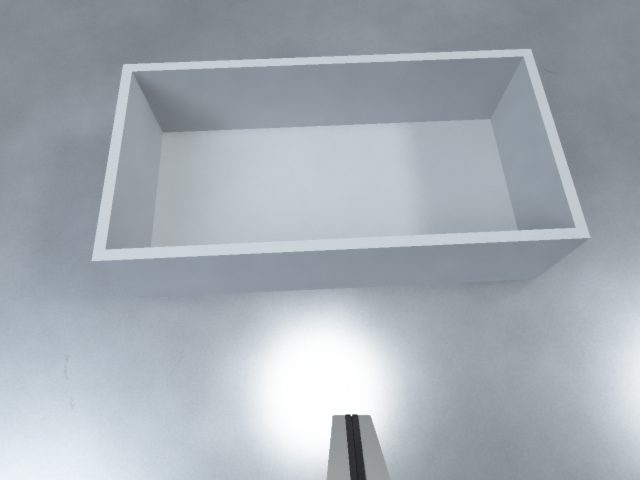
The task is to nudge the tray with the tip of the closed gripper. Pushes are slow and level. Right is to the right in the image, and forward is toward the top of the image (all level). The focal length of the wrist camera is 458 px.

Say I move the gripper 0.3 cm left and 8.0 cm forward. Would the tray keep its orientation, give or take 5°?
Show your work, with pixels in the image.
The push goes from (351, 420) to (338, 200).
In the image, it goes mostly up.
The center of mass is at (333, 181). Projected to the push's height, it's at (334, 165).
The push's line passes through the center of mass.
Pushing up, through the center of mass, slides it with almost no turn.
Answer: Yes.
